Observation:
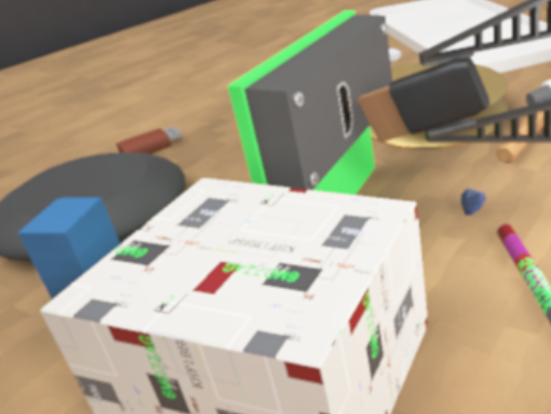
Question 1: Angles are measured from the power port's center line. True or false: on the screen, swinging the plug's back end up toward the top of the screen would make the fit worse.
True
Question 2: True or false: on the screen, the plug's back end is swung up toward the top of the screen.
True
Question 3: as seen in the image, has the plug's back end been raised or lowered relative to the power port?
it's been raised.
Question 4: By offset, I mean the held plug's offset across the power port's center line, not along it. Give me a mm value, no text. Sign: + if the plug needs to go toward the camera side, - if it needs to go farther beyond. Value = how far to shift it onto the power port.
2.6
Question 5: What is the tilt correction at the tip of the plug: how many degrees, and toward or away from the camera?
9° toward the camera
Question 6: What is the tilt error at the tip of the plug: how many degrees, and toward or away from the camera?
9° away from the camera
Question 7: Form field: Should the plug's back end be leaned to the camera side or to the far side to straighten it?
The back end should be leaned 9° to the far side.
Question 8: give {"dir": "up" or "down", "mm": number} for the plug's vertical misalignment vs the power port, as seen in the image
{"dir": "down", "mm": 3.6}
